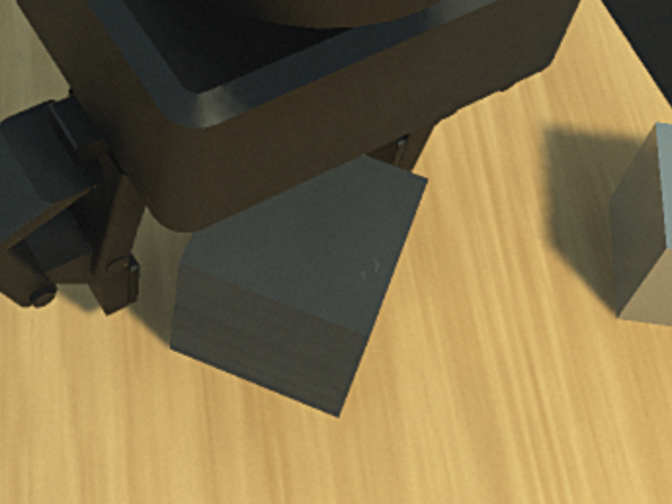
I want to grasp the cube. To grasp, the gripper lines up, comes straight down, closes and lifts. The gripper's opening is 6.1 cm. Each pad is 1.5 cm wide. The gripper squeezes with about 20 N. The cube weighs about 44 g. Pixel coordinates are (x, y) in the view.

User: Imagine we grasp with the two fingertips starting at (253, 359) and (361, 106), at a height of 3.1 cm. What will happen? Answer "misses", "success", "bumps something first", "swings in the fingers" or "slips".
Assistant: success
